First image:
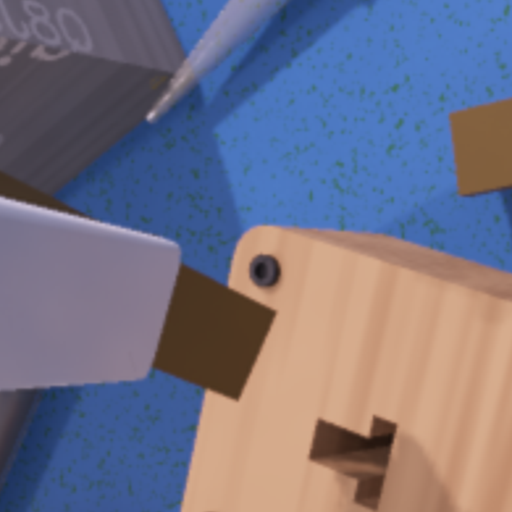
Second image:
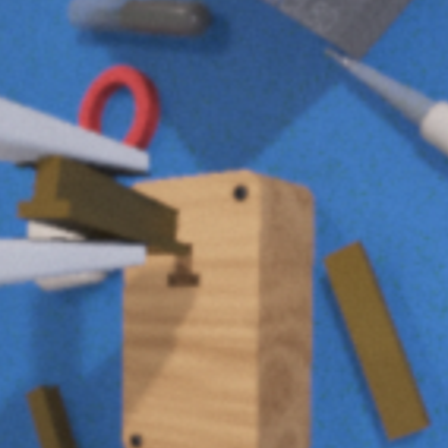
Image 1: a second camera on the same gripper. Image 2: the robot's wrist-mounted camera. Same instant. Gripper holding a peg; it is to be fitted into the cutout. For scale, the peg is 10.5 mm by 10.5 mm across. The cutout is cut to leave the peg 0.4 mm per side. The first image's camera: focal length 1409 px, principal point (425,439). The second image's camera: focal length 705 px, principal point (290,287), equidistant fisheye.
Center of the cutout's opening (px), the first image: (349,453)
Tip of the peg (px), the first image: (223,341)
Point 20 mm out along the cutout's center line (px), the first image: (248,470)
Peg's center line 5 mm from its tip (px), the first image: (194,329)
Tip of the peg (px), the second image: (167,232)
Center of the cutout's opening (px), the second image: (183,265)
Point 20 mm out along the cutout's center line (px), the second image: (128,261)
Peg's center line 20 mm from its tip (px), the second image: (125,216)
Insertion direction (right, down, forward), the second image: [0.53, 0.02, 0.85]
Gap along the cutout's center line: 20.8 mm
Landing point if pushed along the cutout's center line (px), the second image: (223,239)
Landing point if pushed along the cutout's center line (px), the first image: (330,337)

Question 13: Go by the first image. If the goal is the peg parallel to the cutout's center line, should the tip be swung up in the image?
Yes

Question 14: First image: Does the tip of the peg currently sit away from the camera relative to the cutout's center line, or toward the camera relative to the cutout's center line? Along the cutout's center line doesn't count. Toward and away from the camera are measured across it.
Away

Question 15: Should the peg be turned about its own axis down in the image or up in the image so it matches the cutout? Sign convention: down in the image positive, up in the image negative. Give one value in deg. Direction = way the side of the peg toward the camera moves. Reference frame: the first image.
-2

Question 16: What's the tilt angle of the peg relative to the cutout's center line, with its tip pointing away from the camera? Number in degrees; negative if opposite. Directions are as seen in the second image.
16

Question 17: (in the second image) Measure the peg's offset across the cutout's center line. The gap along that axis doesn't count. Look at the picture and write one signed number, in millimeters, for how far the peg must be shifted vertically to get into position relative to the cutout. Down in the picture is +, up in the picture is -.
+7.4 mm

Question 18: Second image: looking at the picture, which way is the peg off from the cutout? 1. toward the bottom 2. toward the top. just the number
2
